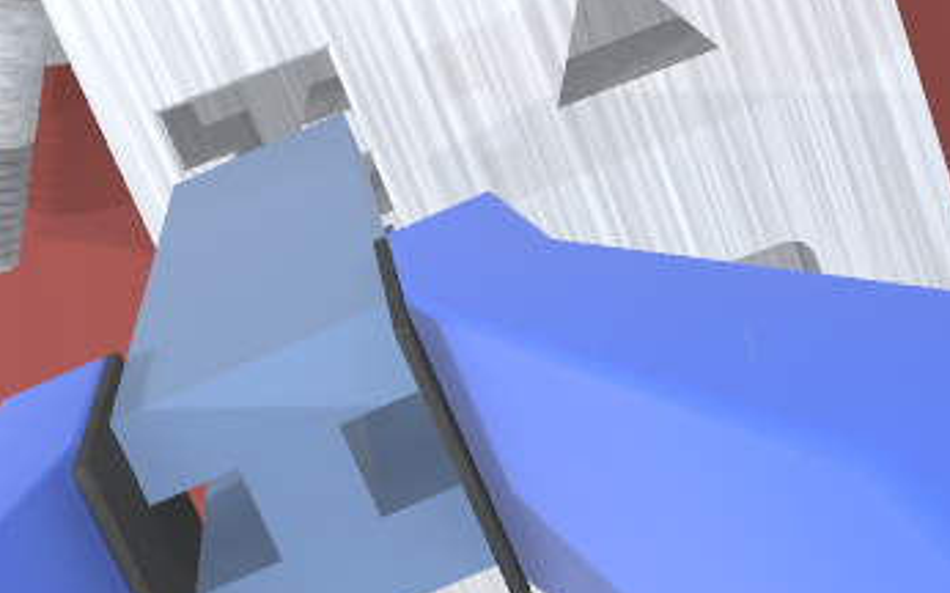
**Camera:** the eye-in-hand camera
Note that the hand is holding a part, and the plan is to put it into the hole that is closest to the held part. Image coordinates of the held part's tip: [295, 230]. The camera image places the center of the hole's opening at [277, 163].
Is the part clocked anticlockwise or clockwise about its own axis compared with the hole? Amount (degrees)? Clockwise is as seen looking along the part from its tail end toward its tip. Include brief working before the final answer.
Across its tip, its midline runs from [212, 266] to [379, 194]
Matched to the hole, that would run from [211, 264] to [380, 196]
So it's rolled about 1° anticlockwise
So: Anticlockwise, 1°
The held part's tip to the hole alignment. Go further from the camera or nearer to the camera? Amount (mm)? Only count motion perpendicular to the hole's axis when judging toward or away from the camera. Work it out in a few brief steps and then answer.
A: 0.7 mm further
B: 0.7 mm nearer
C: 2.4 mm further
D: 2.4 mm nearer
Tip at [295, 230], hole at [277, 163]
Gap along the axis ≈ 16.5 mm
Pushed straight in, it lands at [302, 186]
Its miss has a component of 18.1 px further from the camera
Scale that way ≈ 7.52 px/mm
Offset = 18.1 / 7.52 = 2.4 mm
So: D
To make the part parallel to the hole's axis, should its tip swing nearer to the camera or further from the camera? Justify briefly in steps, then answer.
Tip at [295, 230]
50 mm back along its center line: [302, 359]
If it were straight, that would be at [265, 415]
The difference has a component of 59.3 px nearer to the camera
At about 10.19 px/mm, that's 59.3 / 10.19 = 5.8 mm
Its tail end leans asin(5.8 / 50) = 7° that way, so its tip points further from the camera
So: Nearer
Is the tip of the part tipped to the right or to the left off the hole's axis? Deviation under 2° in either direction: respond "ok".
Left
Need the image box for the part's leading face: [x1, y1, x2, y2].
[175, 119, 413, 338]
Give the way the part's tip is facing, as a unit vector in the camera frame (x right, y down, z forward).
[-0.07, -0.20, 0.98]
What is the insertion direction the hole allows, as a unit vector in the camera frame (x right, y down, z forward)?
[0.00, -0.31, 0.95]
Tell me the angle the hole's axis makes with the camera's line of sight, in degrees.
18°
